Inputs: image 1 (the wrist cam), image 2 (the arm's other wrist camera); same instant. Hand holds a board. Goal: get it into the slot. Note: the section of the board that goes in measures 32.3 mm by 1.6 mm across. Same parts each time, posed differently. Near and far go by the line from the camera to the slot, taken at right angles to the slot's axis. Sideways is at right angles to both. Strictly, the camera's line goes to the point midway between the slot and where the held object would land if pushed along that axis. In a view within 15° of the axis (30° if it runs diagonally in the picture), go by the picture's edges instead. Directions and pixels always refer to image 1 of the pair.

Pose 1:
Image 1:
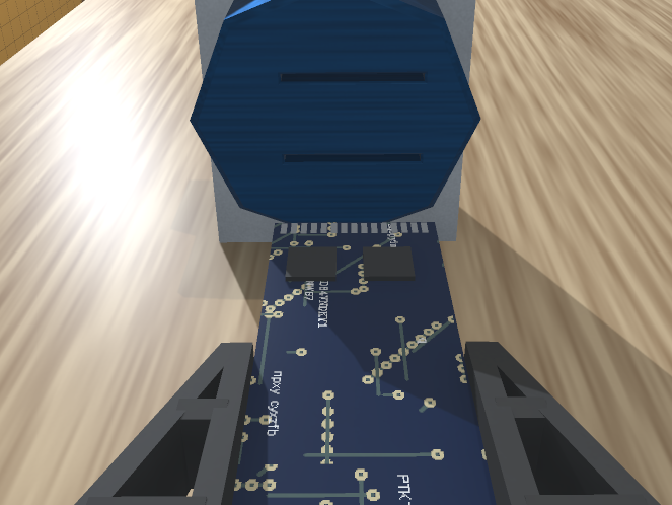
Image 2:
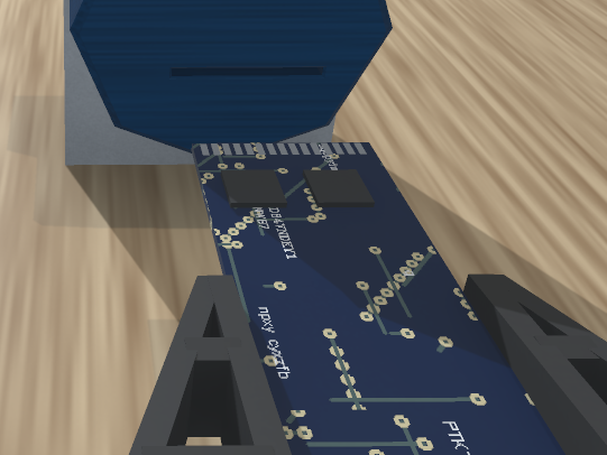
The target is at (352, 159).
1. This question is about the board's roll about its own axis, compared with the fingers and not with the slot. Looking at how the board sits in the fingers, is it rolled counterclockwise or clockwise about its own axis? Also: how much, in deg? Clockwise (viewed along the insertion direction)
0°

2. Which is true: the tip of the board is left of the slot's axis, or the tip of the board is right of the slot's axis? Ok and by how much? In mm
0.0 mm
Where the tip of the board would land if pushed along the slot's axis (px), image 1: (352, 159)
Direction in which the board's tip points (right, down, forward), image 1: [0.00, -0.45, 0.89]

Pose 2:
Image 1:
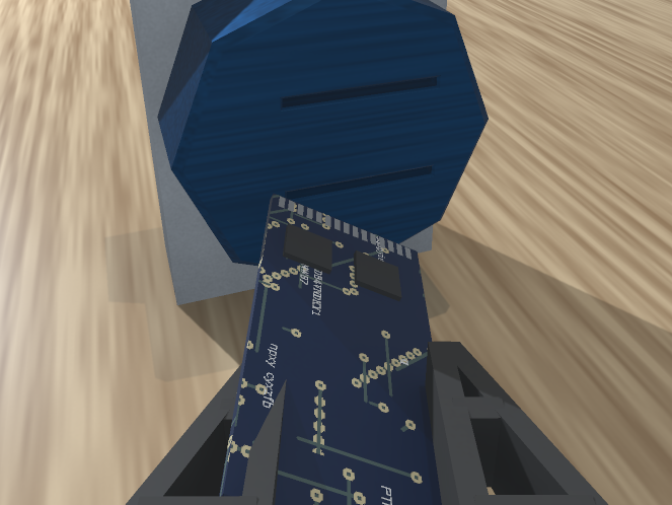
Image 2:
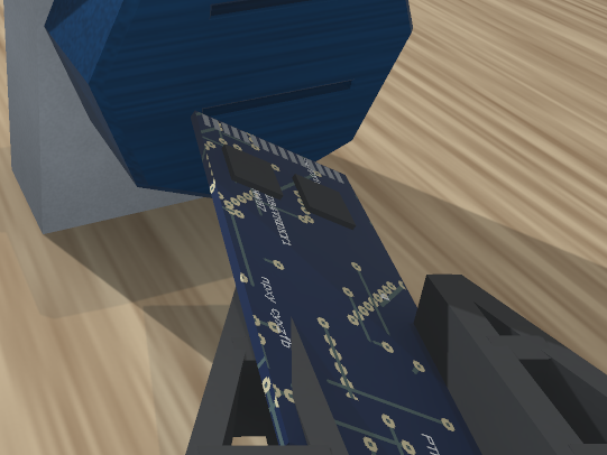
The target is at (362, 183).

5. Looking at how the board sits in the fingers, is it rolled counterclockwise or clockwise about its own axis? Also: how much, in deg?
26° clockwise

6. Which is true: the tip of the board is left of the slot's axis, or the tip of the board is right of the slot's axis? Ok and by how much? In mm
7.8 mm left
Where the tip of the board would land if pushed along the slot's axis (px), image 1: (334, 208)
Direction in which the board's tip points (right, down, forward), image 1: [0.00, -0.45, 0.89]

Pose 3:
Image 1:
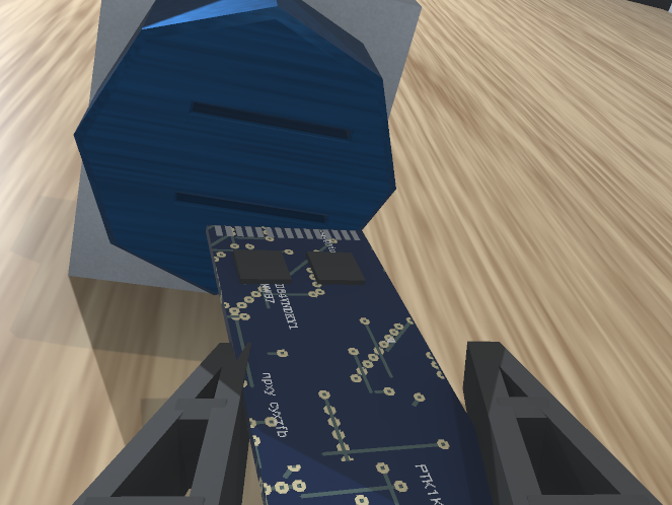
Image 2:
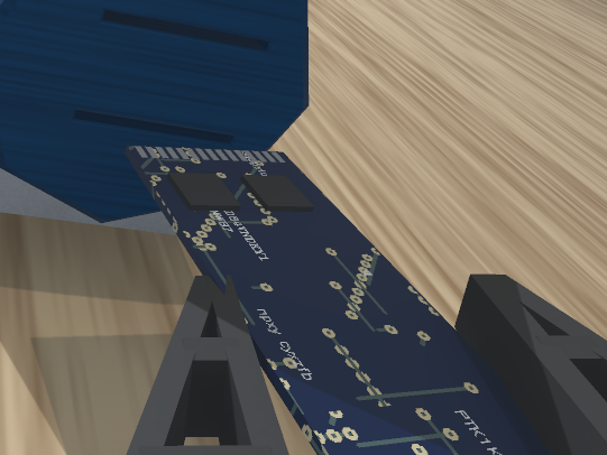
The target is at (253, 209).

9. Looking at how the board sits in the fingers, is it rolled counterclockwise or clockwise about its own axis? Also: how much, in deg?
13° clockwise

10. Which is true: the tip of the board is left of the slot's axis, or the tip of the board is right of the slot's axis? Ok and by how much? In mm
6.6 mm right
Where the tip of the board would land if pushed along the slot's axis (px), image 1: (283, 203)
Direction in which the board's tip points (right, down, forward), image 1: [-0.28, -0.43, 0.86]

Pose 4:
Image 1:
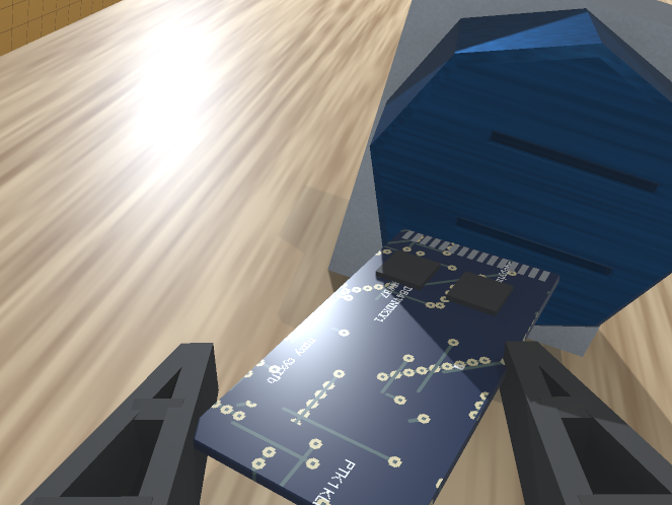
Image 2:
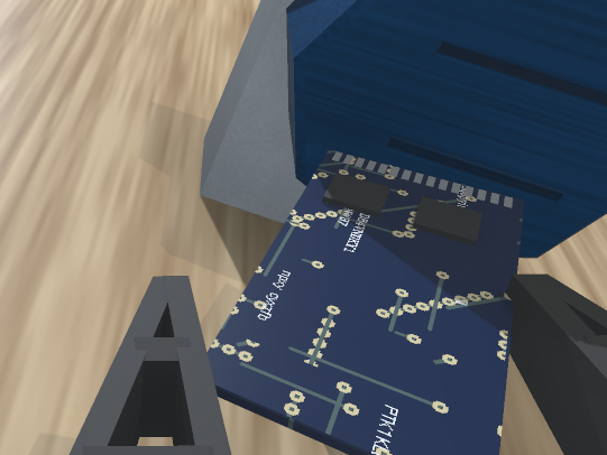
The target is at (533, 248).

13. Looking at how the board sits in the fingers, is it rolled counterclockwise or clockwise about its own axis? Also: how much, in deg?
2° clockwise

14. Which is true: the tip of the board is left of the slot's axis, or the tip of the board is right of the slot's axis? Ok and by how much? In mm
11.0 mm left
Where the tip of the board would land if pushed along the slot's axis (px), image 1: (478, 233)
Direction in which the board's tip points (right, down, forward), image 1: [0.52, -0.31, 0.80]
